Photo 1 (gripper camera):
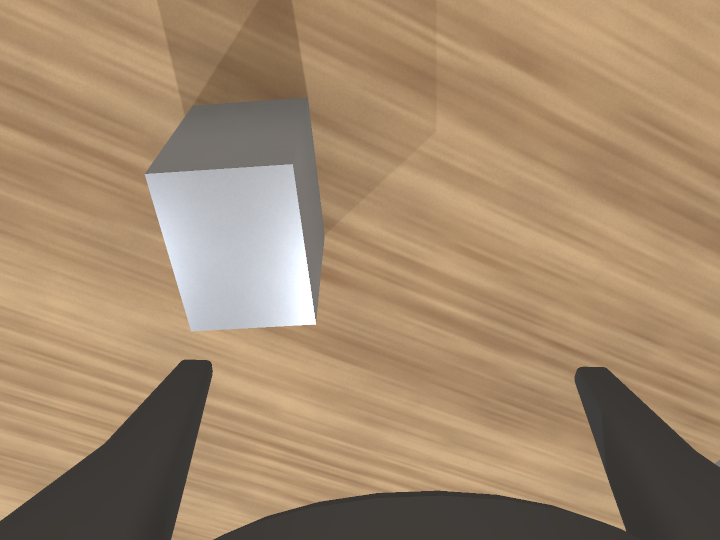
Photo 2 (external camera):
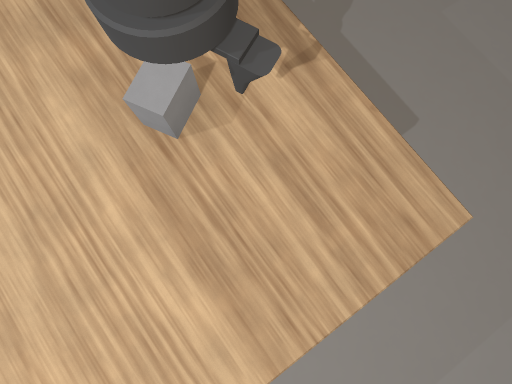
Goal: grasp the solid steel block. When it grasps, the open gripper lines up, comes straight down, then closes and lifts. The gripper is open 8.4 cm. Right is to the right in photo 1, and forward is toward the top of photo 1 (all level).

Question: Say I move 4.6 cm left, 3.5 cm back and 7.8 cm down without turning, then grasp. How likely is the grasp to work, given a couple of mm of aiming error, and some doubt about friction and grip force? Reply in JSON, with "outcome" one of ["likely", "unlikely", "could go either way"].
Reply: {"outcome": "could go either way"}

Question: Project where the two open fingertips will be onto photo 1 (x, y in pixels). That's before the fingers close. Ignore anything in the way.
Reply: (144, 290) and (371, 294)

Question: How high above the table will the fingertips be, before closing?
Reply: 3.7 cm

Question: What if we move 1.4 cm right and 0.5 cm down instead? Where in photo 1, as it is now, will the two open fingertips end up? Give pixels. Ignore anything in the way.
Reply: (274, 355) and (626, 361)

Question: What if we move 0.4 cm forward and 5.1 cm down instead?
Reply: (245, 237) and (527, 243)

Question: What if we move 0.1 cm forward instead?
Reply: (211, 363) and (576, 369)

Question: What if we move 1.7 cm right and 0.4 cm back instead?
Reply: (286, 381) and (643, 387)
